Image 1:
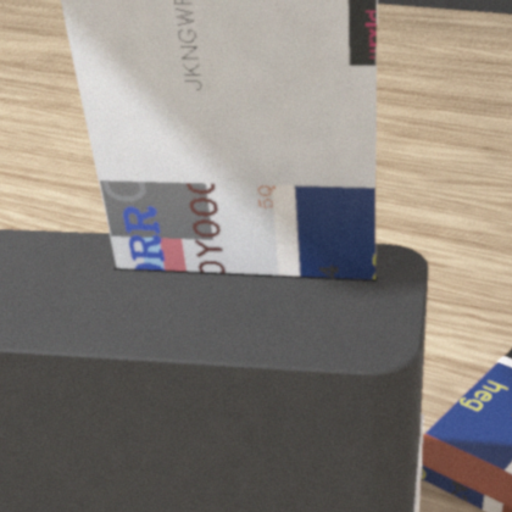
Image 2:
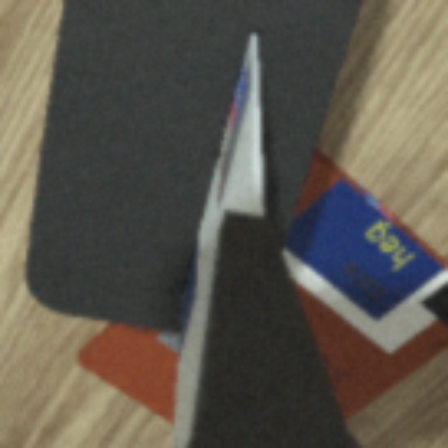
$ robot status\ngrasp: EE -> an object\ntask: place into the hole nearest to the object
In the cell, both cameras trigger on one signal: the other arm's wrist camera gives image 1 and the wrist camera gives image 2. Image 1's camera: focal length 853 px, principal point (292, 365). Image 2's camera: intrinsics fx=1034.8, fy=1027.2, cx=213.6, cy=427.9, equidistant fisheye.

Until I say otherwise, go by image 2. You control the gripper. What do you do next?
It's lined up and straight, so slide it straight in.
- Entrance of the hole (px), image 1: (242, 273)
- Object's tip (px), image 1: (243, 272)
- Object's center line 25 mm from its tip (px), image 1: (231, 158)
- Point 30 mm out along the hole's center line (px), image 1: (228, 132)
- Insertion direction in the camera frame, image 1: [0.05, 0.80, 0.60]
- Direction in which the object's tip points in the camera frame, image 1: [0.05, 0.79, 0.61]
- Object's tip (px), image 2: (217, 174)
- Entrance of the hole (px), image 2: (218, 172)
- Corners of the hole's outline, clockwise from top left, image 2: (249, 30), (261, 33), (191, 295), (181, 293)
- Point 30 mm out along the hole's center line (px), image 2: (216, 274)
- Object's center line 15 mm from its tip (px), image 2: (215, 220)
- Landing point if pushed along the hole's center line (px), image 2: (217, 173)
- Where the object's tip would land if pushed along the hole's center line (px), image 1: (243, 273)
